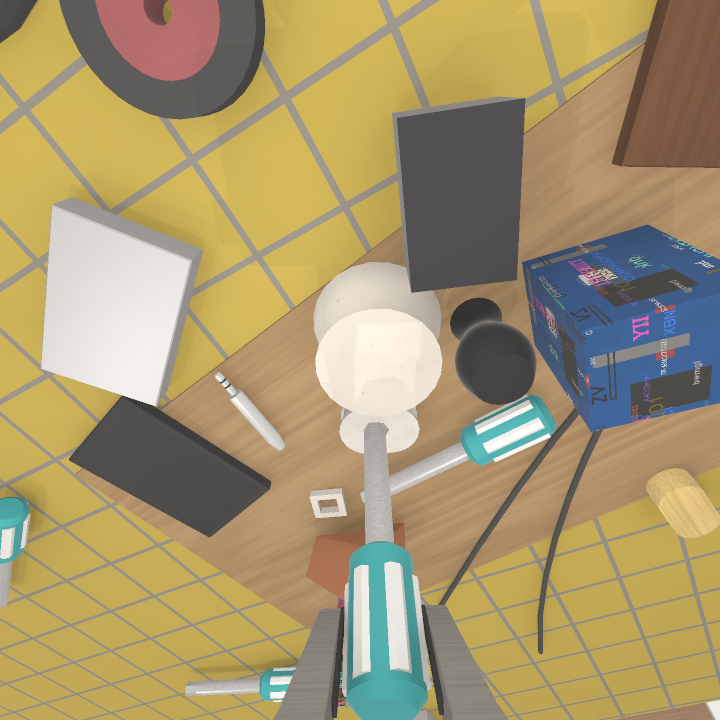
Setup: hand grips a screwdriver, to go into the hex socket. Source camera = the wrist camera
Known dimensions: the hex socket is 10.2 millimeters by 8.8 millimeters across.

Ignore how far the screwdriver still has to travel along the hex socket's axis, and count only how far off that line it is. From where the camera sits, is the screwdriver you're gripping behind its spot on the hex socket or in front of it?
In front
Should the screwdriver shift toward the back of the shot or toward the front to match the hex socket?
Toward the back
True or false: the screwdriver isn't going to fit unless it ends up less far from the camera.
False
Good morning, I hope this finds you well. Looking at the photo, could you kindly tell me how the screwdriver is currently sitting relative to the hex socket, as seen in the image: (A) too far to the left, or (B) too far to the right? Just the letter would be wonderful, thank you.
A
